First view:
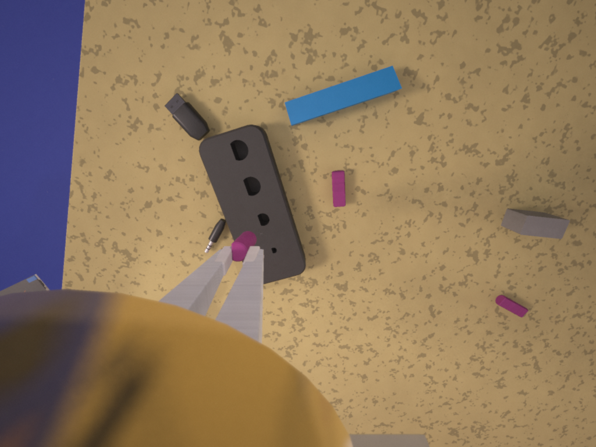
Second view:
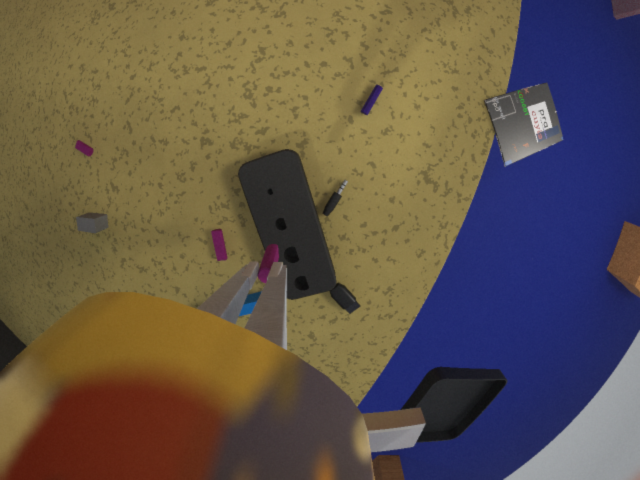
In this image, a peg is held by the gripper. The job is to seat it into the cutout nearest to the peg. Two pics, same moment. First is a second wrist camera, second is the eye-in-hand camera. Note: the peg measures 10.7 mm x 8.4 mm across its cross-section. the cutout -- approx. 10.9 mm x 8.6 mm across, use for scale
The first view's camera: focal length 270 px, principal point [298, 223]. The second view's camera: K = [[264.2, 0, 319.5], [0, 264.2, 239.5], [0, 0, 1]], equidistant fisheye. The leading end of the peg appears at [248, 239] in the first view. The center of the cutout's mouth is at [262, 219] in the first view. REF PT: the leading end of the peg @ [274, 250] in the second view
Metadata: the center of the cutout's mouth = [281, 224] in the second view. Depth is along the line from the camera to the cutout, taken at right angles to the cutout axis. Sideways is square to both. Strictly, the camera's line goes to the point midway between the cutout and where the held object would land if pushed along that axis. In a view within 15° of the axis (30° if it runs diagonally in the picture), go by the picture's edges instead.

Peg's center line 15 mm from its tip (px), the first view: [243, 245]
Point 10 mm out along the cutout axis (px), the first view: [261, 223]
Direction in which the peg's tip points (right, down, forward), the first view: [0.01, -0.17, 0.98]
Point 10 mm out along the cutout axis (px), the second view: [279, 227]
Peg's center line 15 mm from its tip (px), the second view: [270, 262]
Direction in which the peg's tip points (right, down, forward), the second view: [-0.01, -0.44, 0.90]
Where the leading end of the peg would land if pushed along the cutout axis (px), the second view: [284, 228]
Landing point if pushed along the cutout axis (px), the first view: [259, 215]
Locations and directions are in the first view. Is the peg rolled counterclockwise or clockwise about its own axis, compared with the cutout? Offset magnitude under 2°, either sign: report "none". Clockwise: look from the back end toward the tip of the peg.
Clockwise
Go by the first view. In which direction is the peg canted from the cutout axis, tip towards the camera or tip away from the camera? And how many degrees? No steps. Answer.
7° away
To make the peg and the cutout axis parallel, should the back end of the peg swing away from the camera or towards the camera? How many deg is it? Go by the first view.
7° away
